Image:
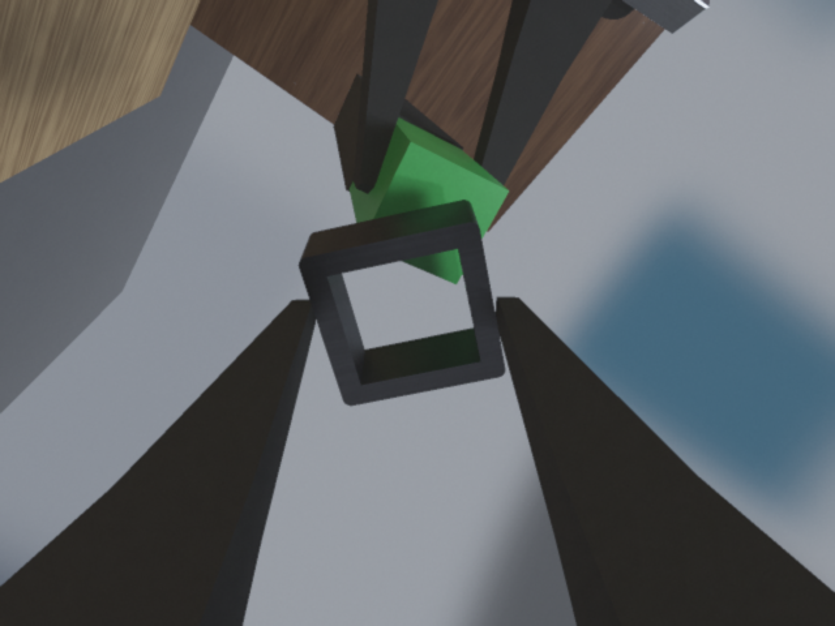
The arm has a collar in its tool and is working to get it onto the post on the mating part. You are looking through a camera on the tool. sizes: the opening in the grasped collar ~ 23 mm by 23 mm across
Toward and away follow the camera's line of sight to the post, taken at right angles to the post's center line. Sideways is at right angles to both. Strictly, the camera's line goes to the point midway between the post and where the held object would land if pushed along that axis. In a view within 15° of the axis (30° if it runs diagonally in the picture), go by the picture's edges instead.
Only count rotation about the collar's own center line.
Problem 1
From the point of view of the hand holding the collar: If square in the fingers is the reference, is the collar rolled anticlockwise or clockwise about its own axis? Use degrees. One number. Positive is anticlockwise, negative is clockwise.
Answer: 12
